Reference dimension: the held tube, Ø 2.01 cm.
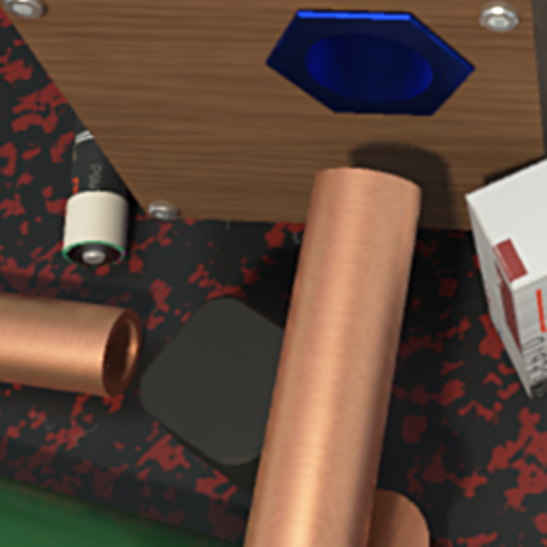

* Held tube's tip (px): (368, 185)
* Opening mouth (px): (369, 69)
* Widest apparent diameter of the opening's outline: 128 px
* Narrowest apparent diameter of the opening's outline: 66 px
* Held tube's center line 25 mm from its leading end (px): (345, 318)
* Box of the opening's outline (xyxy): [305, 33, 432, 101]
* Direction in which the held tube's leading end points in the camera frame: [0.12, -0.92, 0.37]
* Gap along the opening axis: 15.6 mm
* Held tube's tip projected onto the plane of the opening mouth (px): (379, 114)
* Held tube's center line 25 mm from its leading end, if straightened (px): (349, 311)

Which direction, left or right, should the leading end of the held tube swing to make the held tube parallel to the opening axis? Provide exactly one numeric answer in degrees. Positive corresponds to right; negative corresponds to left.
-1

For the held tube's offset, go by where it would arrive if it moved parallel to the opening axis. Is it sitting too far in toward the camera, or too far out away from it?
Too far out away from it

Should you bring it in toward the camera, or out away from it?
In toward the camera

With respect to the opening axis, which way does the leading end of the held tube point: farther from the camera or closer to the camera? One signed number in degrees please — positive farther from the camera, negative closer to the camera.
-10

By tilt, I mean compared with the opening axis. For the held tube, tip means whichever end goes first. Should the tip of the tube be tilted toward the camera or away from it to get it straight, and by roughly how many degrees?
Away from the camera, 10°
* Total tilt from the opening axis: 10 deg
